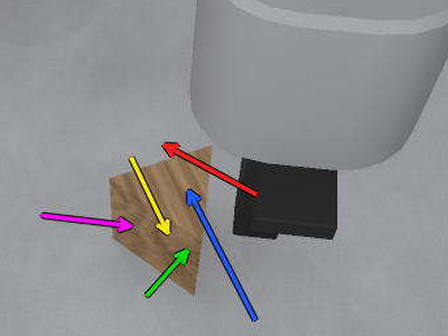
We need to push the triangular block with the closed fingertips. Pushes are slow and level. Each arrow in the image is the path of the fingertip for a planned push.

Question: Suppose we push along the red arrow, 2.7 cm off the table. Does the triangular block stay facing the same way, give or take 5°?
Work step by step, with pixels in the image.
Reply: The push goes from (255, 193) to (165, 145).
In the image, it goes mostly left.
The center of mass is at (172, 218). Projected to the push's height, it's at (173, 207).
The push's line passes above the center of mass.
Pushing left, above the center of mass, turns it counterclockwise.
Answer: No.
